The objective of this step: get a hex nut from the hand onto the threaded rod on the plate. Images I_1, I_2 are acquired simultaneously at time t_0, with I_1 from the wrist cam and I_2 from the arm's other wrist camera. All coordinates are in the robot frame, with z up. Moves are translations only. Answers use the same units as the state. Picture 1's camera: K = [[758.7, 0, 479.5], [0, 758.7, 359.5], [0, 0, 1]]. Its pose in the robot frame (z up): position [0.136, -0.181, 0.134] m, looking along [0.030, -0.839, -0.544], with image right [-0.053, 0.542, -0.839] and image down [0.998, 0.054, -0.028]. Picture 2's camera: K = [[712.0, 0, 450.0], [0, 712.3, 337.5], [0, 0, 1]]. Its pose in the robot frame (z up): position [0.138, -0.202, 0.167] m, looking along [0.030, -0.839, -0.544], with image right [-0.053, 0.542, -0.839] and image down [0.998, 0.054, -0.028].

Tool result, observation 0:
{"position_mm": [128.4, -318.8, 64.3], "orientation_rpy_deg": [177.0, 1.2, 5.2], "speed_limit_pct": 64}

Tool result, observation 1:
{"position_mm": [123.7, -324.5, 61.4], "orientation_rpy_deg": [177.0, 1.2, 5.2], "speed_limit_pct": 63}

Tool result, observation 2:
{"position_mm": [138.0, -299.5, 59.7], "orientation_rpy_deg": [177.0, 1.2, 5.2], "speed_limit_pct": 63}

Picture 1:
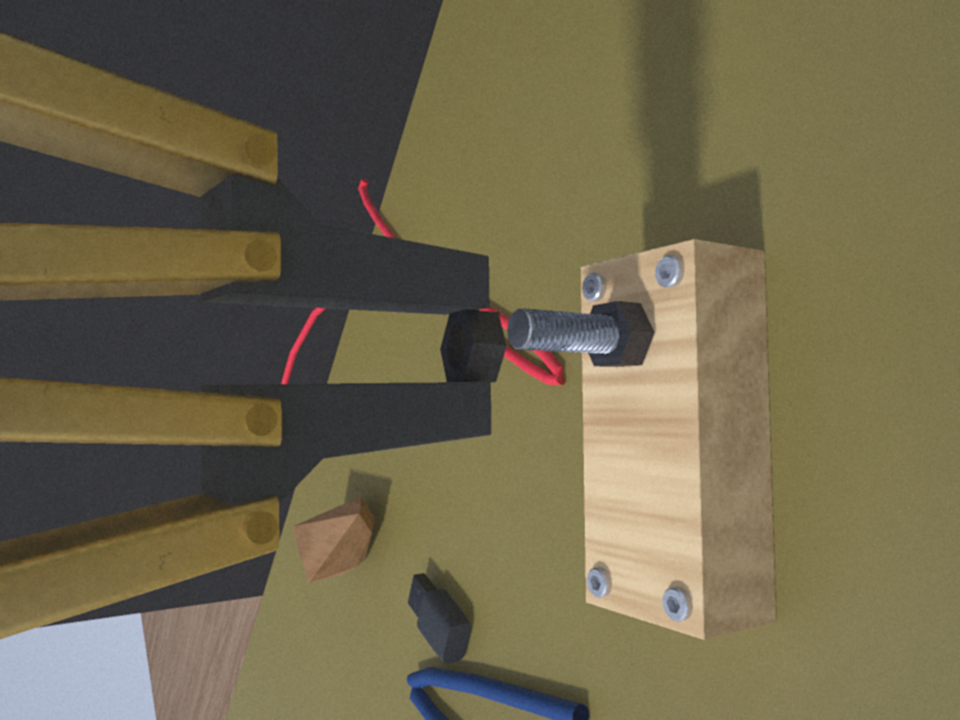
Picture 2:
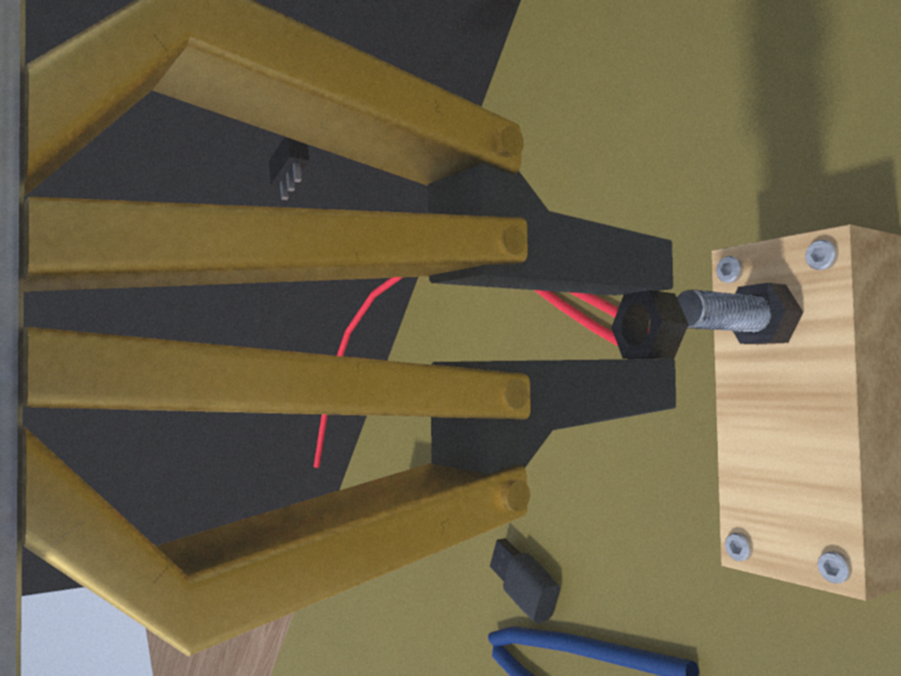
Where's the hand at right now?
[138.0, -299.5, 59.7]
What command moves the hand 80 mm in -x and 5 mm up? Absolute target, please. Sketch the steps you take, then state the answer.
Now at [138.0, -299.5, 59.7]
Move by [-80.0, 0.0, 5.0]
x: 138.0 - 80.0 = 58.0
y: -299.5 + 0.0 = -299.5
z: 59.7 + 5.0 = 64.7
Final answer: [58.0, -299.5, 64.7]
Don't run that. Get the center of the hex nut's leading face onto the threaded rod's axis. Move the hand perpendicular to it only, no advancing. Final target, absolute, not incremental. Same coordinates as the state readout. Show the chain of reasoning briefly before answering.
Now at [138.0, -299.5, 59.7]
Move by [-4.0, 1.6, 0.0]
x: 138.0 - 4.0 = 134.0
y: -299.5 + 1.6 = -297.9
z: 59.7 + 0.0 = 59.7
Final answer: [134.0, -297.9, 59.7]
